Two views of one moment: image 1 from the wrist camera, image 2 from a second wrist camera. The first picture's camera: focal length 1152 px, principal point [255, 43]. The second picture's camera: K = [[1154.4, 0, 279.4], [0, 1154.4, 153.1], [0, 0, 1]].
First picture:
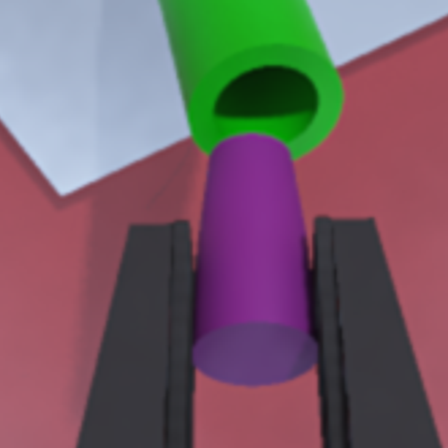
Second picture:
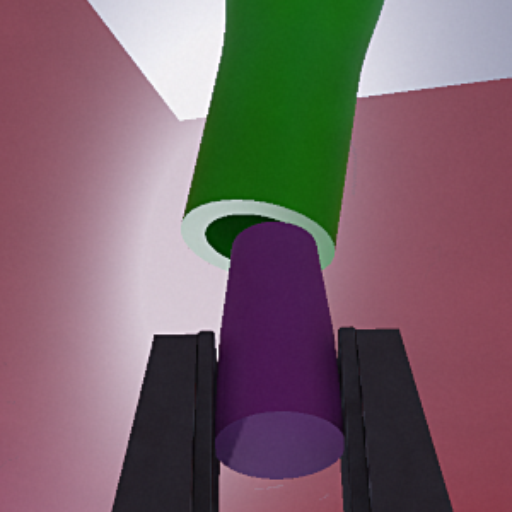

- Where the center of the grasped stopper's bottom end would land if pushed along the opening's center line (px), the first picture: [245, 142]
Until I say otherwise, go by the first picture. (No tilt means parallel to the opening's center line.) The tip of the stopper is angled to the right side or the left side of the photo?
It is angled to the right side.
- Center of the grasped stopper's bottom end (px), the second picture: [274, 249]
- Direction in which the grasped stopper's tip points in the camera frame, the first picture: [-0.02, -0.72, 0.69]
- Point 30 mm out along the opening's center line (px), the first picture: [324, 283]
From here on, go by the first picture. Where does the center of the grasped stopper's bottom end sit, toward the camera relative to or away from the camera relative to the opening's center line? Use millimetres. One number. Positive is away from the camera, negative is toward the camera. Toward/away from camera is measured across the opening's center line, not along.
+4.3
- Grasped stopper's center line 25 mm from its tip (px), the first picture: [254, 336]
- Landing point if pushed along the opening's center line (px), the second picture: [278, 225]
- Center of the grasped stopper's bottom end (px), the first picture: [250, 160]
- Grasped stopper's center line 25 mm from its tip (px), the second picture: [279, 427]
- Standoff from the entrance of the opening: 3.5 mm
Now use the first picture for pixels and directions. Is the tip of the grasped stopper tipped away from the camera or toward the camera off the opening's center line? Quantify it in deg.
Toward, 8 deg
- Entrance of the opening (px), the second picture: [257, 242]
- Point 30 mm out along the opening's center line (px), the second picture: [215, 466]
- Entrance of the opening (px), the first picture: [266, 108]
